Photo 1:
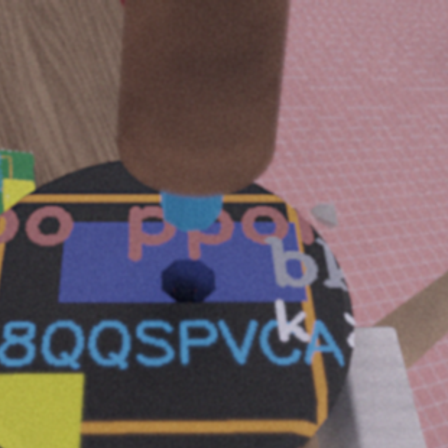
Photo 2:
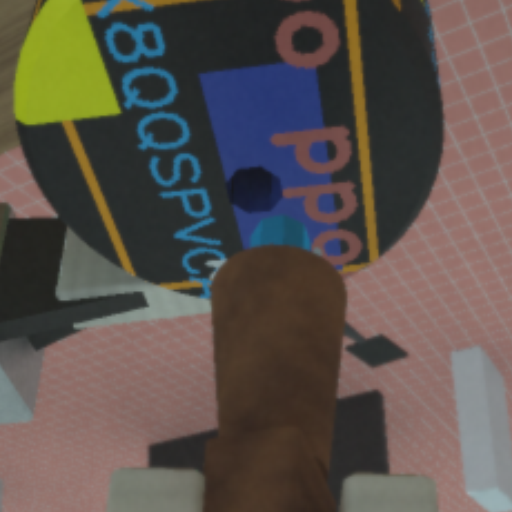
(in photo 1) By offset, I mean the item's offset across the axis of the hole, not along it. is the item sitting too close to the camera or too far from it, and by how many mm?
too far from the camera, 2.8 mm
